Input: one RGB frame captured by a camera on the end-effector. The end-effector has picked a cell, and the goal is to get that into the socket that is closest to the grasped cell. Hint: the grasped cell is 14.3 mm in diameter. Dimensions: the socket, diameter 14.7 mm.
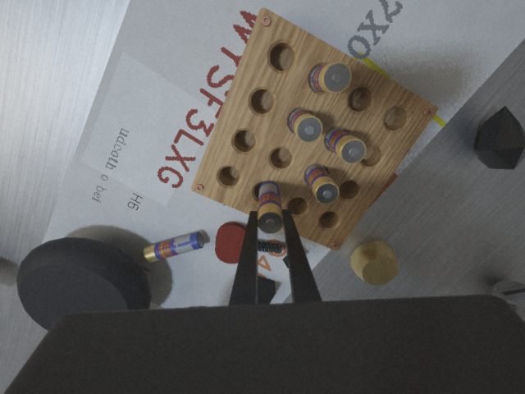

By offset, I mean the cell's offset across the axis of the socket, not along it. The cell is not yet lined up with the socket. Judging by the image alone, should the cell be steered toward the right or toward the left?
Toward the left
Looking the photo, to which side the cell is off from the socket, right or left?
Right
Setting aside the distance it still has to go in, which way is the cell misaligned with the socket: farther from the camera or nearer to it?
Nearer
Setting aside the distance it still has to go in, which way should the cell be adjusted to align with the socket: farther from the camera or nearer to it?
Farther
